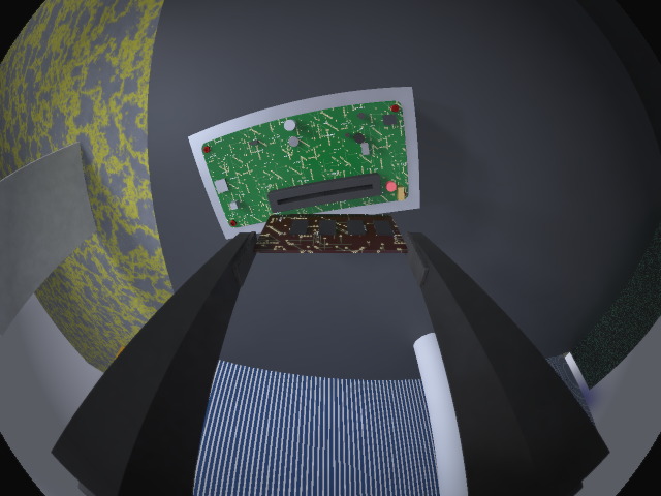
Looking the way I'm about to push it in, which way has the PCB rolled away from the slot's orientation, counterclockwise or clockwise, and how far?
Clockwise, 10°.
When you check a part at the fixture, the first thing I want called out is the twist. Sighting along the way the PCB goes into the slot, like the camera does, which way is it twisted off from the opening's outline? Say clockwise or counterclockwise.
clockwise
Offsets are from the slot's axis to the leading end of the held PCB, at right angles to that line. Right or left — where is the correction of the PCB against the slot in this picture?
Left
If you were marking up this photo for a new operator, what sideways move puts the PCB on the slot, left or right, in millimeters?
Left, 4.7 mm
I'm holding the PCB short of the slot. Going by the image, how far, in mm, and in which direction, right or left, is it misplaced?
4.7 mm, right
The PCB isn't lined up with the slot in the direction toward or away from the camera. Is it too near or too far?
Too near
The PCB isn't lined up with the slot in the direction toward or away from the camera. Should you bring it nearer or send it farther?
Farther
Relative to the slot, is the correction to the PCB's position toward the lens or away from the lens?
Away from the lens
